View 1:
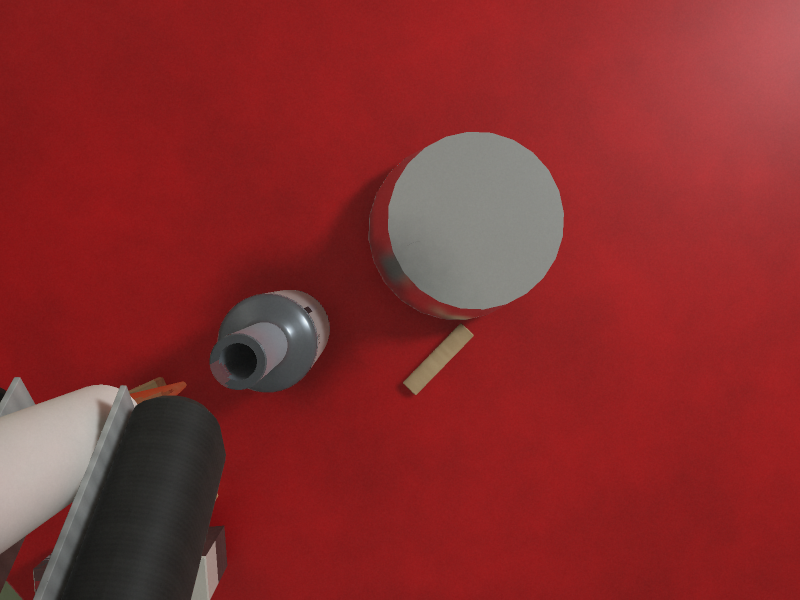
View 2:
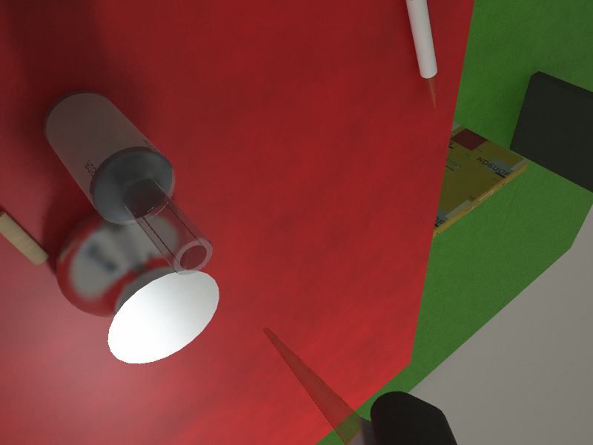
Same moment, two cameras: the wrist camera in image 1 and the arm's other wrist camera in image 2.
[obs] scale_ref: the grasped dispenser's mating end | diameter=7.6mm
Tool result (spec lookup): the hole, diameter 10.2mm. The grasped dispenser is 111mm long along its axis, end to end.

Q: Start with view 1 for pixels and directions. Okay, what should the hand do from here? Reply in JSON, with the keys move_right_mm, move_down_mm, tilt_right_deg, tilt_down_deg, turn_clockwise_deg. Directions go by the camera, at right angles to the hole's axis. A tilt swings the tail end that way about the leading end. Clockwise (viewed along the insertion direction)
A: {"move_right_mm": 2.9, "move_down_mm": 0.5, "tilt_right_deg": 0, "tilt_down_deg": 1, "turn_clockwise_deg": 0}
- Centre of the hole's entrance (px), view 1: (237, 361)
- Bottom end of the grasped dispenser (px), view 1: (182, 385)
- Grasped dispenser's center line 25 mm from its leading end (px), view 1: (139, 407)
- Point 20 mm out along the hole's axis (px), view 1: (220, 373)
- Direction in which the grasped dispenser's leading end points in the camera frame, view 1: [-0.04, -0.02, 1.00]
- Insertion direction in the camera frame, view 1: [-0.04, -0.04, 1.00]
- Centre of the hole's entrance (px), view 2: (193, 257)
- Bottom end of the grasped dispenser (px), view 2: (265, 328)
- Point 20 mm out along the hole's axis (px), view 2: (224, 294)
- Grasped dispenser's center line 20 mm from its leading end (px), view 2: (308, 379)
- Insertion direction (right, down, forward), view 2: [-0.61, -0.54, 0.58]
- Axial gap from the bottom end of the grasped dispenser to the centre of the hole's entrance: 40 mm
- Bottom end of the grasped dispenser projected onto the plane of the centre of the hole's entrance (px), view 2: (197, 250)
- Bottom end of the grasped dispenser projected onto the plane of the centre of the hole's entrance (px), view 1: (227, 359)

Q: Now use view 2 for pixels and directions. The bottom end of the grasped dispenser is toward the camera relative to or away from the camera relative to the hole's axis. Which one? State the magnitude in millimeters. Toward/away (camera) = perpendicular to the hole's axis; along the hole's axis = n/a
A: 1 mm toward

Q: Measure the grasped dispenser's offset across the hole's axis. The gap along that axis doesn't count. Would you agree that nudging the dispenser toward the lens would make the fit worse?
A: Yes
